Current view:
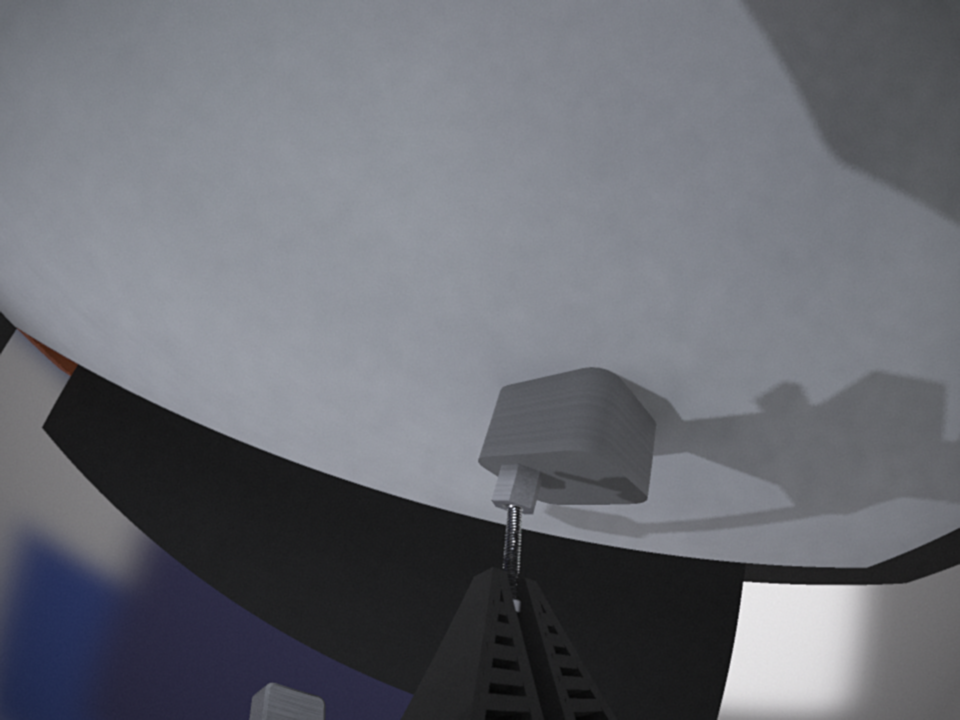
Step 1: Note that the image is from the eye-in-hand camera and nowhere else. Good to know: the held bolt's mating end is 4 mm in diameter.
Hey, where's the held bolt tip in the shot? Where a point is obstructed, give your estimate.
(515, 507)
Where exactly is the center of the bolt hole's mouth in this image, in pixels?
(512, 507)
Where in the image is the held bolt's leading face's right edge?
(522, 508)
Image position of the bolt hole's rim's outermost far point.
(511, 509)
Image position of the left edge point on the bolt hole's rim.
(503, 505)
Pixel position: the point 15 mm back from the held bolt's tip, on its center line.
(511, 561)
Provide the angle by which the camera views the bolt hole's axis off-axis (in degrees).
76.0°
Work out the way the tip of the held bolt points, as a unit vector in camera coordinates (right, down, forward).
[0.10, -0.67, 0.74]
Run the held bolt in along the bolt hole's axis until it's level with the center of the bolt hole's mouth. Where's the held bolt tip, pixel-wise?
(517, 499)
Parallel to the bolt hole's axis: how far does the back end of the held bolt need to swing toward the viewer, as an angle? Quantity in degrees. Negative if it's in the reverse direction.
-14.4
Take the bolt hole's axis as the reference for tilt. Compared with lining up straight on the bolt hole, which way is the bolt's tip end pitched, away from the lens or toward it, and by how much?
Away from the lens, 14.4°
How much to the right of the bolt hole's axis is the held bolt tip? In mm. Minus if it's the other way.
1
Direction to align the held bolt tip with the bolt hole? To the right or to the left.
Left
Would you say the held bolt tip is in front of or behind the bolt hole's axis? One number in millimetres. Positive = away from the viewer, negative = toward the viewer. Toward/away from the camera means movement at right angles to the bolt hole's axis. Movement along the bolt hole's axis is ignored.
-10
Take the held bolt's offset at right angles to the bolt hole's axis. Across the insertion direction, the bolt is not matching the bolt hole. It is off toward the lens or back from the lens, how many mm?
Toward the lens, 10 mm.
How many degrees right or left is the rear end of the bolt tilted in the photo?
10.5° right.
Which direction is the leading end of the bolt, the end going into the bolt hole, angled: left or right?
left
